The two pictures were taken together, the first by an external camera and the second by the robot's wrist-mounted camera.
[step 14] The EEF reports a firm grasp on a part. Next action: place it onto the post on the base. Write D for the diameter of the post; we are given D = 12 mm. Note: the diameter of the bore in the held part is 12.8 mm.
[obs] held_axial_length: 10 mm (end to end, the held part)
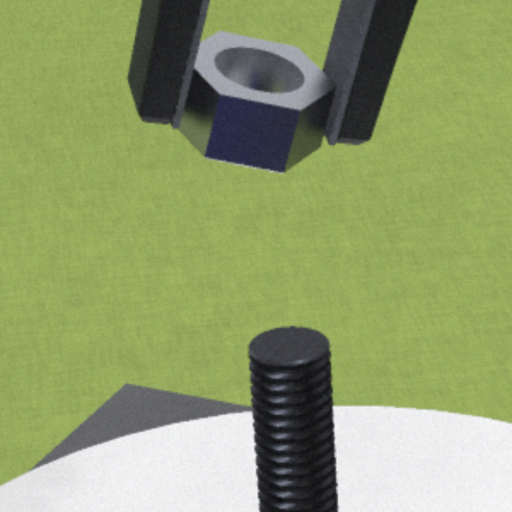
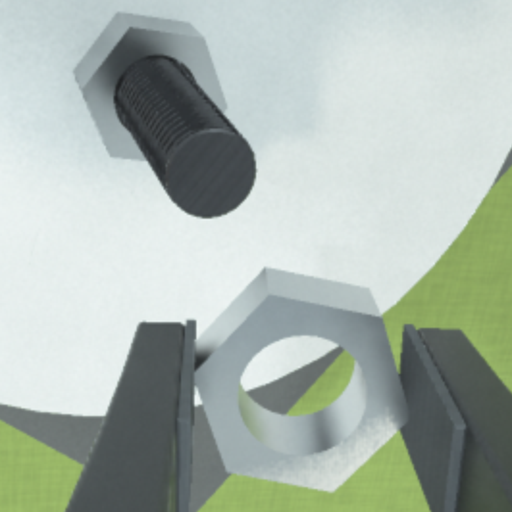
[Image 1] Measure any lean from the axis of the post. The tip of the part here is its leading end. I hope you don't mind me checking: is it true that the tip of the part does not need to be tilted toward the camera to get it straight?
No

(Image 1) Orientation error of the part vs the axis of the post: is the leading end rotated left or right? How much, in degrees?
Left, 16°

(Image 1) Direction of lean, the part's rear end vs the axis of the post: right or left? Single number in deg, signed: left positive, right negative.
-16

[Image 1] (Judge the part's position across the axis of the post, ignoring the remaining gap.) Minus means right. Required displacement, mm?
-5 mm

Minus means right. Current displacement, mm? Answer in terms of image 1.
5 mm

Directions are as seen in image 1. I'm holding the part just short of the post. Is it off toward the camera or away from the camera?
It's off away from the camera.
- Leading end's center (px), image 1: [243, 133]
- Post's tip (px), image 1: [288, 343]
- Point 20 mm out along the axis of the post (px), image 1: [281, 214]
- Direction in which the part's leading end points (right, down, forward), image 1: [-0.25, 0.84, 0.49]
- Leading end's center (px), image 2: [295, 361]
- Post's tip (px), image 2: [212, 175]
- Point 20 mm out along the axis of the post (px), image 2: [257, 238]
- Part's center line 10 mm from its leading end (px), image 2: [302, 396]
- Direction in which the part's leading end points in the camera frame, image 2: [0.00, -0.38, 0.93]
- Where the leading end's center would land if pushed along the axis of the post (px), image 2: [228, 256]
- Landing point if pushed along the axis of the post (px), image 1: [254, 313]

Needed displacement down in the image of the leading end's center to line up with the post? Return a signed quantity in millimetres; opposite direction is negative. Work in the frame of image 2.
-11

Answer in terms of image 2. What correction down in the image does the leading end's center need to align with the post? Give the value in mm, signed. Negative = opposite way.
-11
